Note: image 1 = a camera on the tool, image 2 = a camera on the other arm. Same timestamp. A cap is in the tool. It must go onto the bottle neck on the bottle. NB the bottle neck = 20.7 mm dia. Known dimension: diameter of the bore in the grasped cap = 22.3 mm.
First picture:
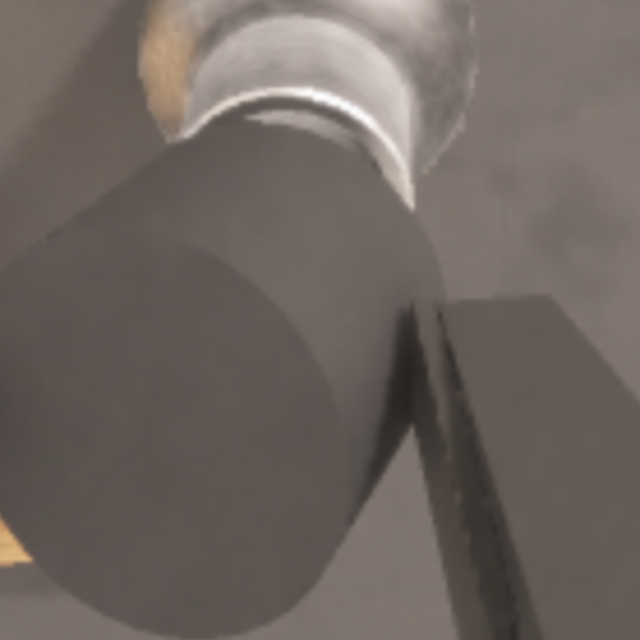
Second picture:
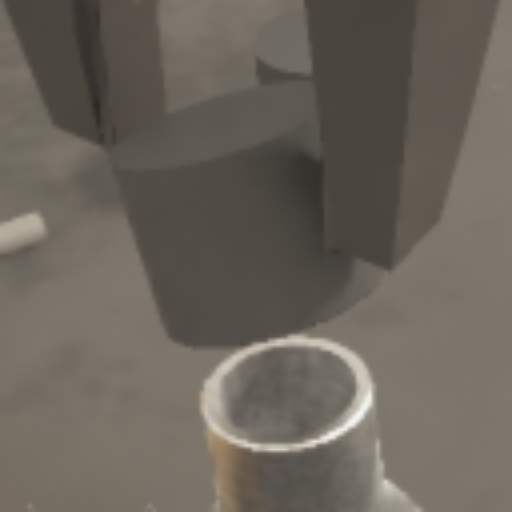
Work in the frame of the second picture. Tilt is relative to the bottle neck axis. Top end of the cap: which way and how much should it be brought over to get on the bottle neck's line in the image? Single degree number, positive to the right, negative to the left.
9°
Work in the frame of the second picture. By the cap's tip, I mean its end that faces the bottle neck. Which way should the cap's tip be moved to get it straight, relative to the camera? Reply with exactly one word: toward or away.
away
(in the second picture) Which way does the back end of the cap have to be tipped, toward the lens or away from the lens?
Toward the lens
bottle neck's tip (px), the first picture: (287, 205)
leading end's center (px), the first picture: (276, 292)
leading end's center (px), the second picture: (275, 297)
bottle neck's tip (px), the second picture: (287, 389)
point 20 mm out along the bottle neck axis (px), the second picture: (268, 254)
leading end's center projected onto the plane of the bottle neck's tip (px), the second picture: (287, 388)
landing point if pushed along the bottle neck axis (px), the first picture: (287, 203)
